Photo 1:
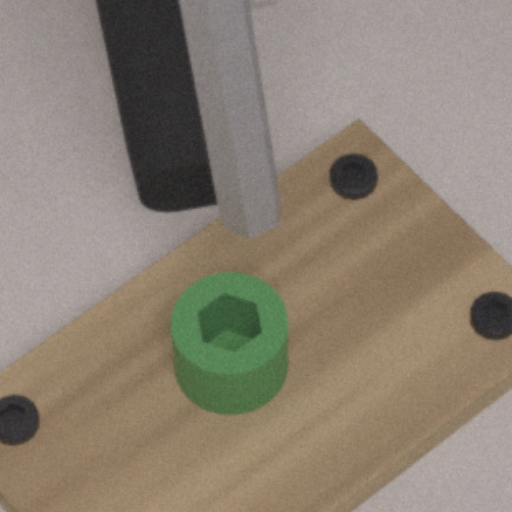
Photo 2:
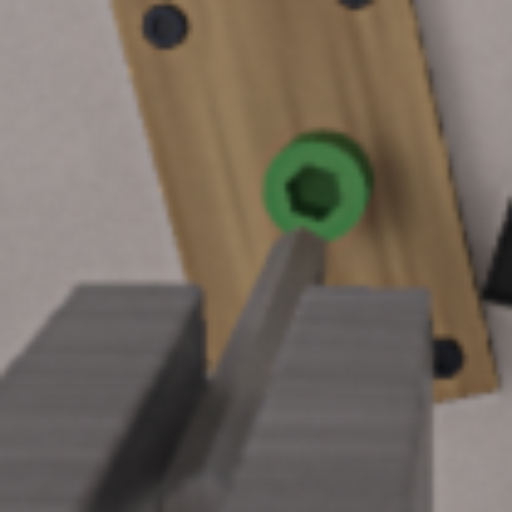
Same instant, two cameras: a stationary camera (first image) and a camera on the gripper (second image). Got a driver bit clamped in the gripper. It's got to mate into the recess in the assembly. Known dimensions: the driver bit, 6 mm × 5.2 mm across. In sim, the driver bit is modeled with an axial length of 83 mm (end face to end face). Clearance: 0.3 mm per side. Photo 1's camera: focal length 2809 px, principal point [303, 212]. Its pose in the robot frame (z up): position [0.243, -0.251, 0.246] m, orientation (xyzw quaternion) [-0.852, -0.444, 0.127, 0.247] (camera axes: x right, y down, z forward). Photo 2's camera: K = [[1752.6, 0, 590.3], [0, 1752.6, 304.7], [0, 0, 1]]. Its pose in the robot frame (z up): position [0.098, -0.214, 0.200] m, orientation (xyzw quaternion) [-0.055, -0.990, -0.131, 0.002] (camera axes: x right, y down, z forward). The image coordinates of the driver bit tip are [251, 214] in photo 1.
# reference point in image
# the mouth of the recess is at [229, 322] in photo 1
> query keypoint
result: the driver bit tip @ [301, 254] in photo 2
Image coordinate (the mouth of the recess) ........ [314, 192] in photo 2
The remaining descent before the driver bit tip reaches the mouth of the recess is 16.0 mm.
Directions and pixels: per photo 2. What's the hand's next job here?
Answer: Tilt the driver bit's tail end 5° left and 3° down in the image, pivoting on its leading end. Twist it 13° counterclockwise, as seen from its tail end. Move the driver bit 0.0008 m left and 0.0031 m up in the image. Then push it straight in.
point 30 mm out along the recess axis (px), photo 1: [222, 149]
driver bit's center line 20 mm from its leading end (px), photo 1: [228, 81]
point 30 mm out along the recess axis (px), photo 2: [270, 257]
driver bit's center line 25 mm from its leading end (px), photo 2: [283, 305]
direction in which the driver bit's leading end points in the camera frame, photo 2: [-0.10, -0.20, 0.97]
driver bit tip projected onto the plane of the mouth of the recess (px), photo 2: [322, 220]
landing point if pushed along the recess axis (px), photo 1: [253, 302]

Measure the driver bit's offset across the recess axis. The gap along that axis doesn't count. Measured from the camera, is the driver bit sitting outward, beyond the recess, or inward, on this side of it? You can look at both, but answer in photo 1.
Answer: Outward
